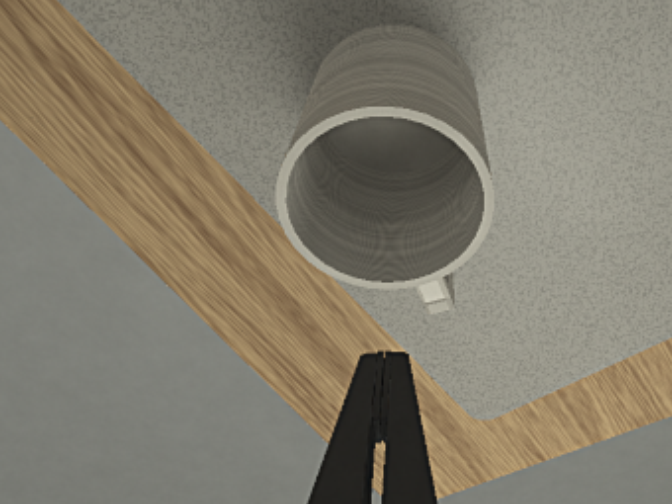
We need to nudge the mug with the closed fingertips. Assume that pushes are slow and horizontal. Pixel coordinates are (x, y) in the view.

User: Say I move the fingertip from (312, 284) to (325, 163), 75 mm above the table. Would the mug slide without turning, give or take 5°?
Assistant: No
